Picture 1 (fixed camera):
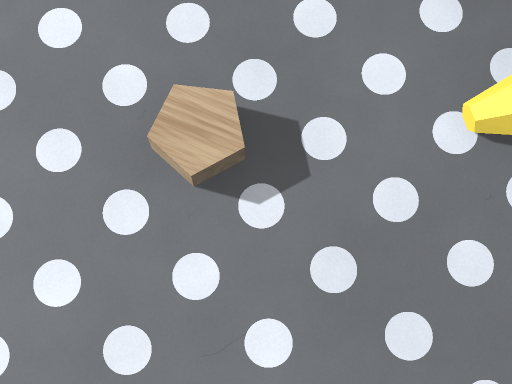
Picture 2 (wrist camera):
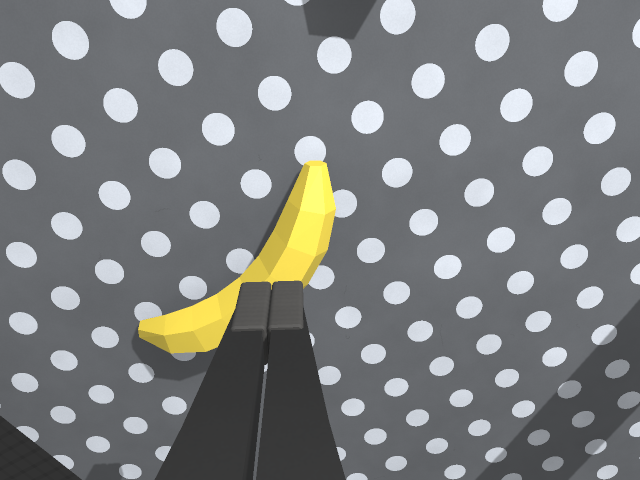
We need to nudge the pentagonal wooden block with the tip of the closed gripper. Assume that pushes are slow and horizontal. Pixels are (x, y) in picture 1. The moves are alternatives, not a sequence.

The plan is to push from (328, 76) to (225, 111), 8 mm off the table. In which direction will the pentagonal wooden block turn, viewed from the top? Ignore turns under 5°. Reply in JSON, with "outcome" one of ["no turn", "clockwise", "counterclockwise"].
{"outcome": "counterclockwise"}

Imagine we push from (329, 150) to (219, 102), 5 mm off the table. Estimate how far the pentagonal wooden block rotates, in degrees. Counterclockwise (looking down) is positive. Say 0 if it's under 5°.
24

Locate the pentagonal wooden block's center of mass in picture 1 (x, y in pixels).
(199, 133)

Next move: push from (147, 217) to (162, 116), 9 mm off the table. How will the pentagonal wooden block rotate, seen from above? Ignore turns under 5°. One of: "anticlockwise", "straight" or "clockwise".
clockwise

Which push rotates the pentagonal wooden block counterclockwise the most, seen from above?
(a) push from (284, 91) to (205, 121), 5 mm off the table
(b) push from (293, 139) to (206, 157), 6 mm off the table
(a)

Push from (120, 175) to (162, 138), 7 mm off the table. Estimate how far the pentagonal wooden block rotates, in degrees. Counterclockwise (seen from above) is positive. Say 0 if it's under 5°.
-21

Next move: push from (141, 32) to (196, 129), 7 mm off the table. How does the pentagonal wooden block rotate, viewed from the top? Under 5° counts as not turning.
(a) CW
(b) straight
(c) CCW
b
